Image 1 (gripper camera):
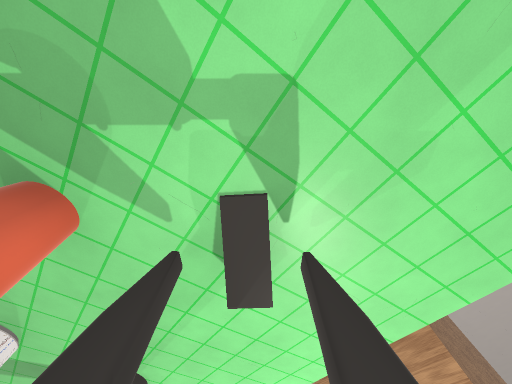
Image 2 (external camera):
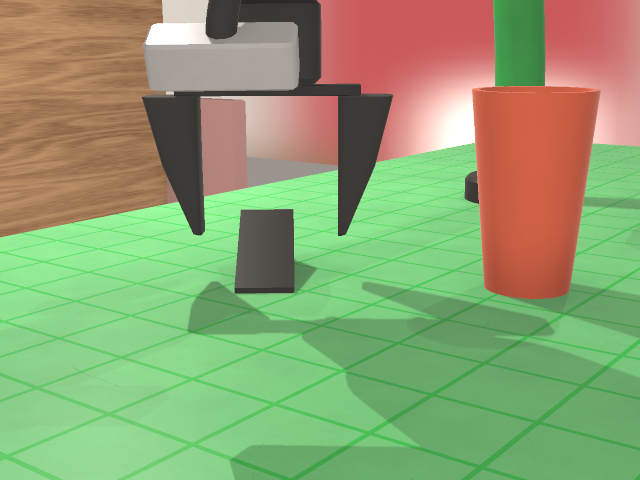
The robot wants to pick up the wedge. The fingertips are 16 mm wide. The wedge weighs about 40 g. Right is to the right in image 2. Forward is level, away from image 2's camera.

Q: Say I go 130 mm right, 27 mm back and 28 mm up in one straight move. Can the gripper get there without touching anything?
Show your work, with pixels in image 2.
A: Path of the gripper's tip: (270, 233) to (507, 192)
Height above the table: 26 mm to 54 mm
After 46 mm, a finger hits the cup at (473, 89).
Answer: No.
